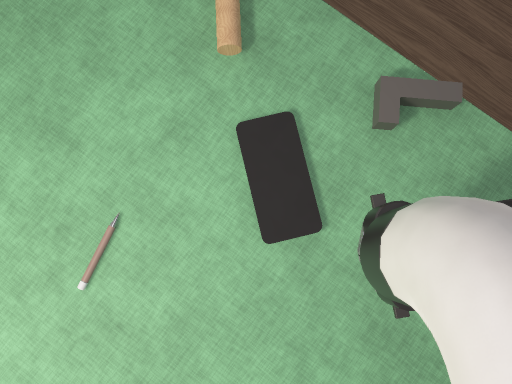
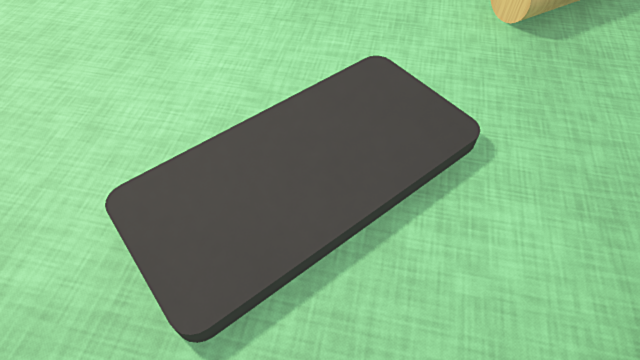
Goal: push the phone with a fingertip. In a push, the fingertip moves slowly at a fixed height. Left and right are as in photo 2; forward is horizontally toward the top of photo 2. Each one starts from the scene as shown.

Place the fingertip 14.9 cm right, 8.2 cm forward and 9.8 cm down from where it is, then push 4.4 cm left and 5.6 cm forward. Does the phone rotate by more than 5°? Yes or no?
Yes

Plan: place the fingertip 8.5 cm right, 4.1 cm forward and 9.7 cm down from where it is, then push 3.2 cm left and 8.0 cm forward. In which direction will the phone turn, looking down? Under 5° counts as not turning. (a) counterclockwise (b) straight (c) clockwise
b

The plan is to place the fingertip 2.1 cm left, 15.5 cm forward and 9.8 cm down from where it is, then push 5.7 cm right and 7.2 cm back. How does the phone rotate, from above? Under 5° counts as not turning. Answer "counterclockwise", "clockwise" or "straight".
counterclockwise

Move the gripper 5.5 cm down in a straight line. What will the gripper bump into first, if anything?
Nothing

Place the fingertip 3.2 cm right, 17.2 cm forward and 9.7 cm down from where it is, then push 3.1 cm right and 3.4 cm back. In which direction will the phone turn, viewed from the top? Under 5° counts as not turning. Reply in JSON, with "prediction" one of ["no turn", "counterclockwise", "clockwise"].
{"prediction": "clockwise"}

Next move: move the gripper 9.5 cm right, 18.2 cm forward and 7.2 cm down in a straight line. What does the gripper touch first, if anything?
Nothing

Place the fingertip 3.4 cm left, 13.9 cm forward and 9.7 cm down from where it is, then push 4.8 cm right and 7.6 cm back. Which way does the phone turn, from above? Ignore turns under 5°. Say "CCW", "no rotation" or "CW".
CCW

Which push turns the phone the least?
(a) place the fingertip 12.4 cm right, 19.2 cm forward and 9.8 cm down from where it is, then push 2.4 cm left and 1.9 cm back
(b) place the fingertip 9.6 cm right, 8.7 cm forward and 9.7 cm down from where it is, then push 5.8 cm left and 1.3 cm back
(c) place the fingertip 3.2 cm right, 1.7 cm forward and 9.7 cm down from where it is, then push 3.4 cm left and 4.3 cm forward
(a)

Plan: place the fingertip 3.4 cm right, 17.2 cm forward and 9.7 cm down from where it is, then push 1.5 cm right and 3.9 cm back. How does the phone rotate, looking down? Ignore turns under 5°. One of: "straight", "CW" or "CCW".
straight

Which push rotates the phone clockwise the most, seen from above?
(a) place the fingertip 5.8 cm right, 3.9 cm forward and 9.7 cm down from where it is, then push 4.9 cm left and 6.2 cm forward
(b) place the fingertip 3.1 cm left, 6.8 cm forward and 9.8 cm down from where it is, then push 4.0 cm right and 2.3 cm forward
(a)

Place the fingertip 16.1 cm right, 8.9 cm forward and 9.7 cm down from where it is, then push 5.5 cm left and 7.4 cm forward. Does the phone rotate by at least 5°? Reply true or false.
true
